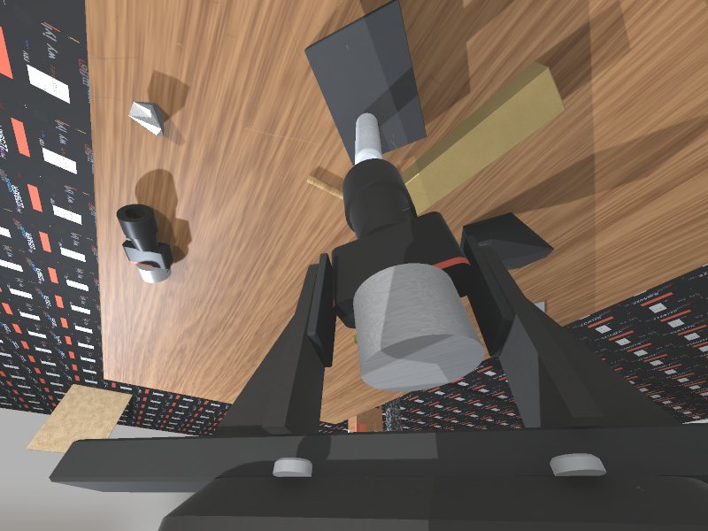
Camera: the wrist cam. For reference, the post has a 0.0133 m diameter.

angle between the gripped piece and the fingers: 7 deg
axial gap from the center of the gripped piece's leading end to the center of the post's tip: 23 mm
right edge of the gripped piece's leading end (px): [401, 183]
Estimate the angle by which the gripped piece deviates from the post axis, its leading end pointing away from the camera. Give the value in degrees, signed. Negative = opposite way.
1
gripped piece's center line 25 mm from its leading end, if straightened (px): [374, 225]
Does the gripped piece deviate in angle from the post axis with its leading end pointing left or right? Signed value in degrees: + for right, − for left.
-6
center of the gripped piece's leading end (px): [372, 187]
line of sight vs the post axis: 25 deg
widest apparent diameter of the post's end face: 20 px
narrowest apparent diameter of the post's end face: 19 px
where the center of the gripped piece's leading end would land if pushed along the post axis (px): [370, 163]
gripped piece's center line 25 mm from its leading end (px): [382, 223]
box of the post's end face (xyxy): [359, 154, 378, 173]
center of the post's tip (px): [368, 164]
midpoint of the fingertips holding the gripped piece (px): [395, 264]
